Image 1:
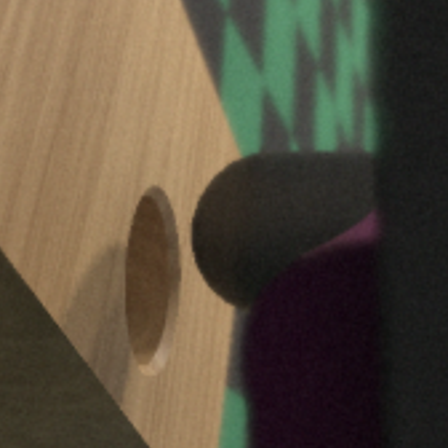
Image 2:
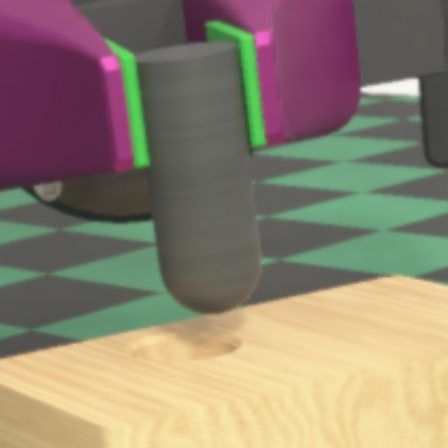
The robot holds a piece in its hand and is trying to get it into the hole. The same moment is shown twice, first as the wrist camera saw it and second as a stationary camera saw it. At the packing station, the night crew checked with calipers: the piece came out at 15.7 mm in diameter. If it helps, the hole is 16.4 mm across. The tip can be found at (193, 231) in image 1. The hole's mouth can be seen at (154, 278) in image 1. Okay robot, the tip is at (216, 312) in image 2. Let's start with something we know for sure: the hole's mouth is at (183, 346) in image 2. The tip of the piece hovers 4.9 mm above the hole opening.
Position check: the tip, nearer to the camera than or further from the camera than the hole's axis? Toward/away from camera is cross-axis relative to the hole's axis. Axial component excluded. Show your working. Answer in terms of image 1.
Image 1: tip at (193, 231), hole at (154, 278)
Image 2: tip at (216, 312), hole at (183, 346)
Let g be the gap along the axis, d the offset away from image 1's camera, and s the offset downward in image 1
s ≈ -4.3 mm
In image 1 it looks 3.6 mm out along the axis: 0.96 g + 0.3 d + 0.01 s = 3.6
In image 2 it looks 4.9 mm out along the axis: 0.97 g - 0.22 d + 0.12 s = 4.9
Solving: g = 4.8 mm, d = -3.3 mm
Answer: Nearer
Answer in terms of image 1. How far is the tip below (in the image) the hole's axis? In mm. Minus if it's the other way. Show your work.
Tip at (193, 231), hole at (154, 278)
Gap along the axis ≈ 4.9 mm
Pushed straight in, it lands at (144, 234)
Its miss has a component of 45.4 px toward the top of the picture
Scale that way ≈ 10.5 px/mm
Offset = 45.4 / 10.5 = 4.3 mm
Answer: -4.3
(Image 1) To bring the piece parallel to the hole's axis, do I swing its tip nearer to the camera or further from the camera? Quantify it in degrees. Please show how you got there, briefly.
Tip at (193, 231)
10 mm back along its center line: (296, 231)
If it were straight, that would be at (295, 226)
The difference has a component of 1.2 px further from the camera
At about 1.93 px/mm, that's 1.2 / 1.93 = 0.6 mm
Its rear end leans asin(0.6 / 10) = 3° that way, so its tip points nearer to the camera
Answer: Further, 3 deg
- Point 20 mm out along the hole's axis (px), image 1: (354, 269)
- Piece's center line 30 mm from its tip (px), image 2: (191, 117)
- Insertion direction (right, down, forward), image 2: [0.06, 0.94, 0.33]
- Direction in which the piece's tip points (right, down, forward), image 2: [0.13, 0.92, 0.36]
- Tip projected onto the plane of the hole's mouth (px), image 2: (218, 342)
